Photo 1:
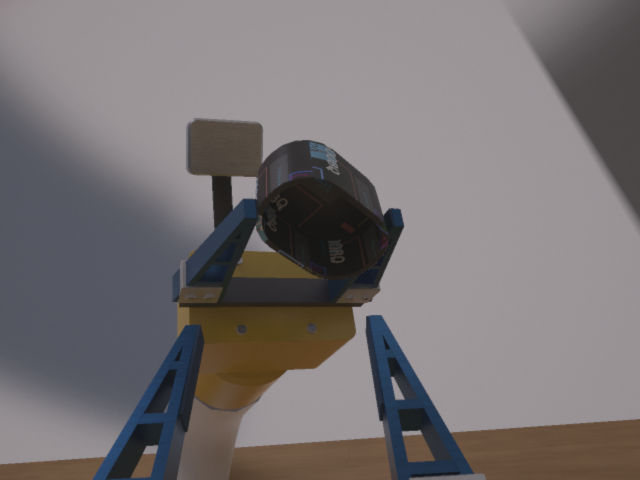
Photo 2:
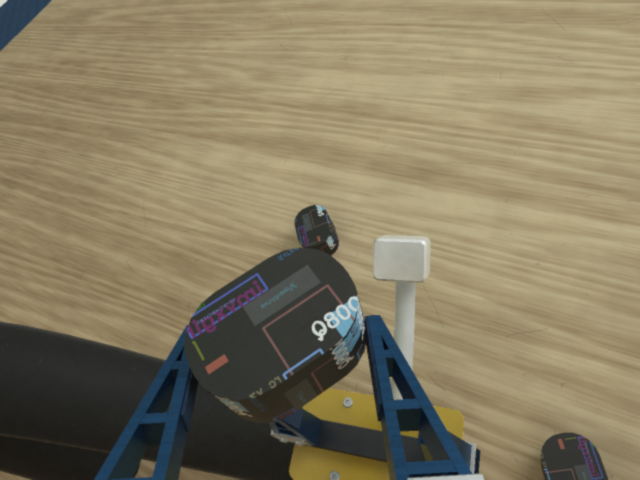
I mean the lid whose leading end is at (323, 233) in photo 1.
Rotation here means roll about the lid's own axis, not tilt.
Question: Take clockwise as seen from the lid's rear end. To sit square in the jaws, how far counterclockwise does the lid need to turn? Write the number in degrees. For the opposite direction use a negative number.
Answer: -29.7

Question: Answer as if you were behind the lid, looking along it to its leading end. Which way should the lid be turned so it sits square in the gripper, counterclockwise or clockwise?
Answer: clockwise

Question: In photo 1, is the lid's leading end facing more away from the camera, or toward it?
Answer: toward

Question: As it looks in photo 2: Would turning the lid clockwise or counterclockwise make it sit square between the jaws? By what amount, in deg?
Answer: clockwise, 29.7 deg
